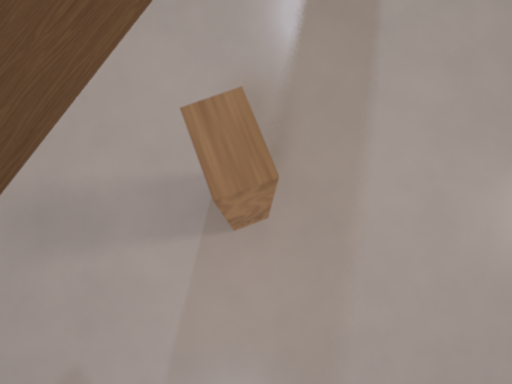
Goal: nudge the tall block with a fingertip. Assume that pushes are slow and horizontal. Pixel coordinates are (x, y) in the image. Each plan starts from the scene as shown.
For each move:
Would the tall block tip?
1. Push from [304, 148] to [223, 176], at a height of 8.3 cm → Yes
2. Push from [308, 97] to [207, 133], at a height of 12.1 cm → Yes
